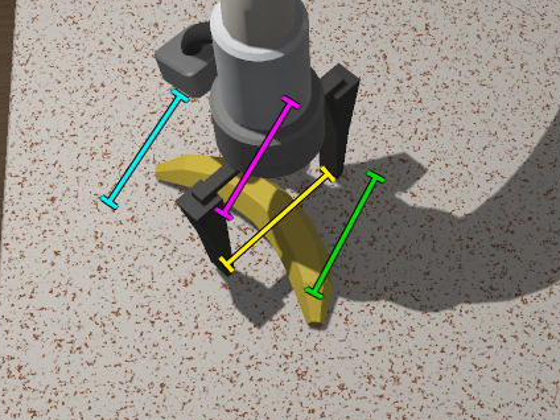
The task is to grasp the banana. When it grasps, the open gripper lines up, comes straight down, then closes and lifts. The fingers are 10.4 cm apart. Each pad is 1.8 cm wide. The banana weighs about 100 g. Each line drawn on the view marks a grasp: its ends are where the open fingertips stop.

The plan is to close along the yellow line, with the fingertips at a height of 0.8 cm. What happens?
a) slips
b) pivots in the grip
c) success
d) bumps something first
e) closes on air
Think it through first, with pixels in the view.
Open fingertips: (226, 264) and (327, 173)
Way in: clear.
The fingers overlap it by 2.2 cm from their tips.
Width at the pads: 3.6 cm
Once gripped, the pads press on it head-on.
Weight: about 100 g
Center of mass: (261, 215), 0.9 cm horizontally from the middle of where it's gripped
The pads can hold that.
Answer: c
